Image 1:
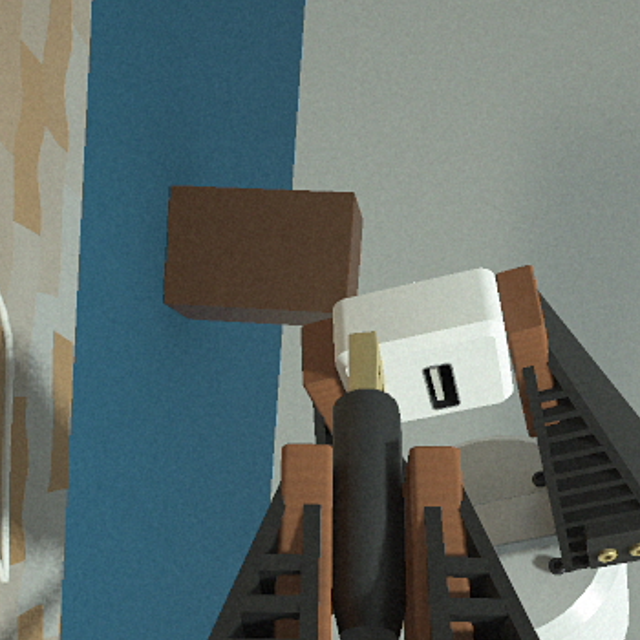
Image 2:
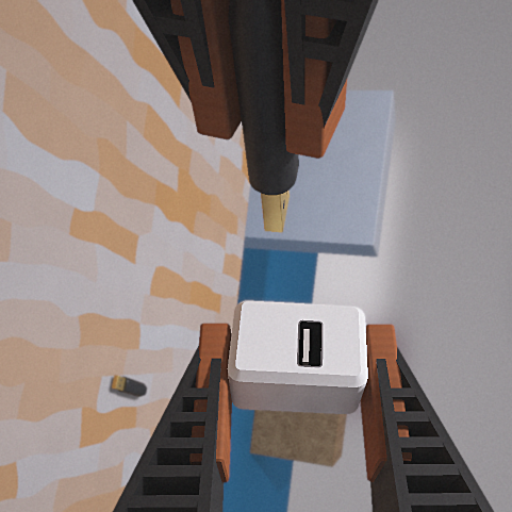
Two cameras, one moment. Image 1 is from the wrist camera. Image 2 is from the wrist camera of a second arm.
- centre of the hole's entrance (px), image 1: (441, 387)
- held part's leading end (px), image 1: (367, 355)
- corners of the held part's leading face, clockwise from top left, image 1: (348, 332), (376, 329), (385, 376), (359, 378)
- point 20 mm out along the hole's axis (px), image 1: (452, 468)
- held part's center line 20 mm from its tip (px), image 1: (368, 456)
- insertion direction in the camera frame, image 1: [-0.04, -0.86, 0.51]
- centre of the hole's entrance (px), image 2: (310, 343)
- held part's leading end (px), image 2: (277, 214)
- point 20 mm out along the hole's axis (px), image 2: (317, 287)
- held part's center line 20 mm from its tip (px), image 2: (272, 141)
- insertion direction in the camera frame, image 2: [-0.04, 0.50, 0.87]
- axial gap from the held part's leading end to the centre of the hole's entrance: 14 mm
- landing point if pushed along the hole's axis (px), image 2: (276, 255)
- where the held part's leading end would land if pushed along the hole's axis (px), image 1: (363, 296)
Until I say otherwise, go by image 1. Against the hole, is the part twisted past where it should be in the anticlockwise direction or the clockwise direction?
clockwise
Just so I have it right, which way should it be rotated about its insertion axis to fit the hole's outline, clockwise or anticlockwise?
Anticlockwise
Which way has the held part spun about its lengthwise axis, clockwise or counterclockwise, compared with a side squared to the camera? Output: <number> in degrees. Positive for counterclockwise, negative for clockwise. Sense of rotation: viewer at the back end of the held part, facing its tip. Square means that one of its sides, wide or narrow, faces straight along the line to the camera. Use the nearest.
+8
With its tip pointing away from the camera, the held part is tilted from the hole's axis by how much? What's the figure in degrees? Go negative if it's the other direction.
-4
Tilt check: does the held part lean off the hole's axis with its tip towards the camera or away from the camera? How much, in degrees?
4° towards
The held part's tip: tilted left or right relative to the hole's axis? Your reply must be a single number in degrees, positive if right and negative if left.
+3
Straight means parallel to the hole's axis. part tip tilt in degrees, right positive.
3
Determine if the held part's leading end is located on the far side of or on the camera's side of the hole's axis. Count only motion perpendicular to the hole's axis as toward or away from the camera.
camera's side
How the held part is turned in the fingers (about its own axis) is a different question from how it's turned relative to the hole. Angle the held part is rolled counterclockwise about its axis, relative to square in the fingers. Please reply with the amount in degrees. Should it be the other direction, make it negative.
+11
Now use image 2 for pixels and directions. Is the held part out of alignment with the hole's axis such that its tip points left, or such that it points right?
right
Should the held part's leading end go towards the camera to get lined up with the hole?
yes
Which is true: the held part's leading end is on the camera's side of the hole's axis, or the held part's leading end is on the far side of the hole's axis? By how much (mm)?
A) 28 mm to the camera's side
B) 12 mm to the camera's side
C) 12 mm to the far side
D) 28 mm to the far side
D
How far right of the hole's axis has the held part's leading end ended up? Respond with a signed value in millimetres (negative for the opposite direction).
-10
